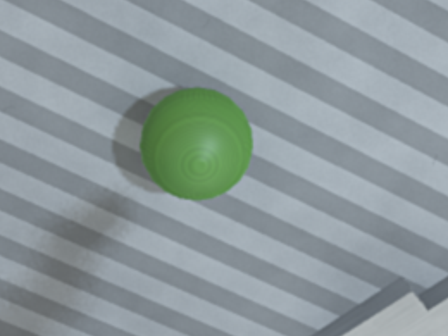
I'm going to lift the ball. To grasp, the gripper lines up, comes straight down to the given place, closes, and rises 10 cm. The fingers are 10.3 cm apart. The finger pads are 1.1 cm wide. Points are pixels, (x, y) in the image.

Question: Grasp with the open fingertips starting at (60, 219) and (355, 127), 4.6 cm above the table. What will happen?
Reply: The fingers miss it, and close on air.
